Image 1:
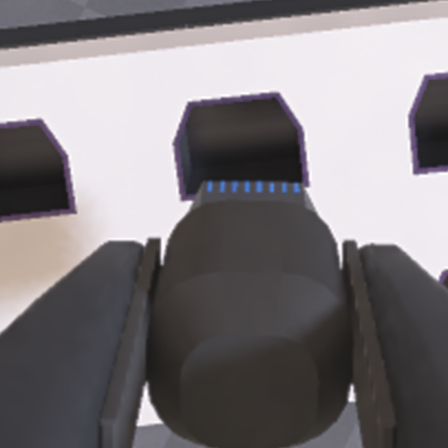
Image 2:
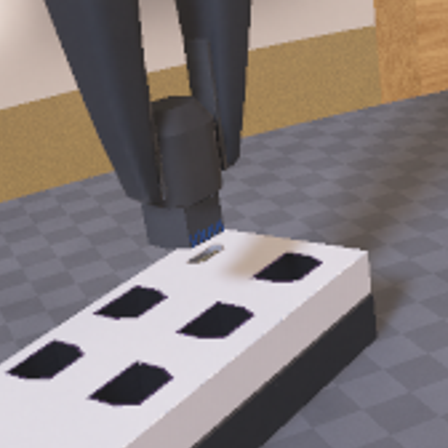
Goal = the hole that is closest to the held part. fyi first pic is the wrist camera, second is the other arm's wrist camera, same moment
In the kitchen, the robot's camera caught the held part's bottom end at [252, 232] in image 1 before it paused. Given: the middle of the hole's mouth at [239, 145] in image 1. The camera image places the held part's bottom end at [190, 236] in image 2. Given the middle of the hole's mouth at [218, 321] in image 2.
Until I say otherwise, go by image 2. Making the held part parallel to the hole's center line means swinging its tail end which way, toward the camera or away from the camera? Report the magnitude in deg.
0°
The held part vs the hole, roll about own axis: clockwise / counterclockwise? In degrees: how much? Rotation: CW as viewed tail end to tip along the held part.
8° clockwise
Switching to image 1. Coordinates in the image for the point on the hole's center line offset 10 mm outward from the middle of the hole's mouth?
[237, 166]
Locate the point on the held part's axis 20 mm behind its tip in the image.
[251, 301]
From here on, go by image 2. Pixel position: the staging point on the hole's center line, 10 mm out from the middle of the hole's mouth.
[213, 290]
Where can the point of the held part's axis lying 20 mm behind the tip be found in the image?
[179, 170]
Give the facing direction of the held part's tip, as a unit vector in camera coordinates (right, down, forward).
[0.09, 0.86, 0.49]
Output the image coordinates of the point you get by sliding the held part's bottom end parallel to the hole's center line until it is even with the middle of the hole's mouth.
[205, 322]
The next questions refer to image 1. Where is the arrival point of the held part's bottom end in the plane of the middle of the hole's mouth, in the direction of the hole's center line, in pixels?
[255, 163]
